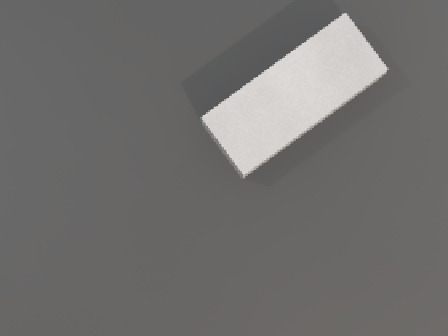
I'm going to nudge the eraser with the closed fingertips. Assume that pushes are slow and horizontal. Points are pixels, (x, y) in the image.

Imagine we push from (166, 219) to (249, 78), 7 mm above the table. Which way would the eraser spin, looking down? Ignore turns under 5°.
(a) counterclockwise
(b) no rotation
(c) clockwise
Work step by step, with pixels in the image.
In the image, it goes mostly up.
The center of mass is at (293, 97).
The push's line passes left of the center of mass.
Pushing up, left of the center of mass, turns it clockwise.
Answer: c
